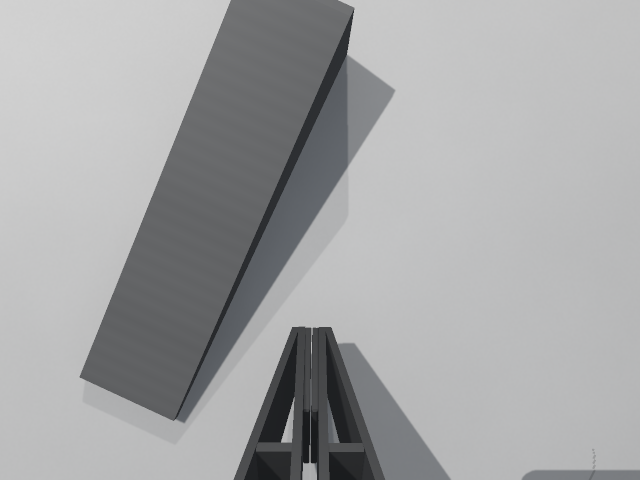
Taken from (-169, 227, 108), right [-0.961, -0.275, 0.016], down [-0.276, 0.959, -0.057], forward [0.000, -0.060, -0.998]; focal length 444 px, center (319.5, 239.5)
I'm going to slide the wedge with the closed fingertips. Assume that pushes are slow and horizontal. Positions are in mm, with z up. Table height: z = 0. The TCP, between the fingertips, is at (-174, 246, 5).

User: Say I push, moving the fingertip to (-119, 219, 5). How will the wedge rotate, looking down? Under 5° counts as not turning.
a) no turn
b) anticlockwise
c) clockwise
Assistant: c

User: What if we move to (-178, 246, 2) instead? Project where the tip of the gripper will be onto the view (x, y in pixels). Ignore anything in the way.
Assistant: (325, 355)

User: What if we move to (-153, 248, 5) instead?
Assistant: (219, 336)
